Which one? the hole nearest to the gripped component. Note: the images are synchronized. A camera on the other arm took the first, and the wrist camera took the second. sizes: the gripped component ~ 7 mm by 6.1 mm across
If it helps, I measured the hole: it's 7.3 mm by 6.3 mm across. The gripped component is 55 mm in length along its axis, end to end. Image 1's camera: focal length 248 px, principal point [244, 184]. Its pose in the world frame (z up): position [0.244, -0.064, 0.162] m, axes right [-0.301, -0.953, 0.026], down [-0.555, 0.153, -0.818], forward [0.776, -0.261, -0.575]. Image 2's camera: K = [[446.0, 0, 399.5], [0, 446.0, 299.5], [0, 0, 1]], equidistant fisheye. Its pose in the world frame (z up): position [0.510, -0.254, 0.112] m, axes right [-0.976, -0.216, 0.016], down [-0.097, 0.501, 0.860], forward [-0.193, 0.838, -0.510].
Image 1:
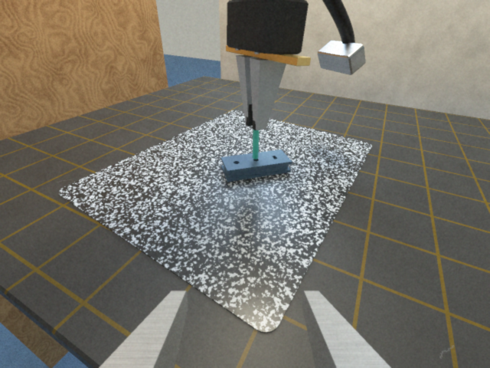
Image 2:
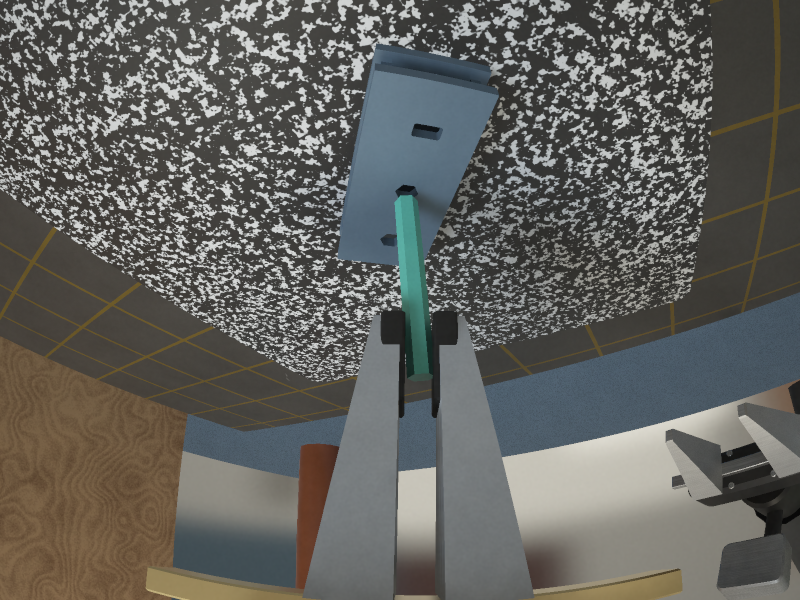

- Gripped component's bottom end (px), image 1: [255, 157]
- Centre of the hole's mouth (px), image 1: [256, 159]
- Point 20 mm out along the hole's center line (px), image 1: [256, 144]
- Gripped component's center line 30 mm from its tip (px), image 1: [255, 134]
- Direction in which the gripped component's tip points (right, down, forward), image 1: [0.00, 0.78, 0.63]
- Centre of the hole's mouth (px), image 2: [406, 192]
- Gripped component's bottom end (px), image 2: [406, 201]
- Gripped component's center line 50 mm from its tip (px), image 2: [419, 358]
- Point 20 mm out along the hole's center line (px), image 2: [408, 243]
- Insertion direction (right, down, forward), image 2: [-0.02, -0.86, 0.51]
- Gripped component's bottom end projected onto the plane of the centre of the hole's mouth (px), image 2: [405, 194]
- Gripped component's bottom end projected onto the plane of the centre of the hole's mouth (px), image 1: [255, 159]
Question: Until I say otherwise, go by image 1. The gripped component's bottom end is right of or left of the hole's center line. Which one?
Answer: Left
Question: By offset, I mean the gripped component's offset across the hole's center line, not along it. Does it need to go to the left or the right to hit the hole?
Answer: right
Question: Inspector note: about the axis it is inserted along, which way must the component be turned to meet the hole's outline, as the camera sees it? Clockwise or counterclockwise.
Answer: clockwise
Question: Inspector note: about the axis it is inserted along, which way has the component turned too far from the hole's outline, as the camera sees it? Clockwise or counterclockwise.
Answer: counterclockwise
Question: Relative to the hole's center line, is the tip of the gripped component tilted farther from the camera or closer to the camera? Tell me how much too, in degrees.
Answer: Farther, 4°
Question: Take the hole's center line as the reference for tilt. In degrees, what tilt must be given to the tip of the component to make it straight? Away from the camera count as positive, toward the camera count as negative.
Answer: -4°
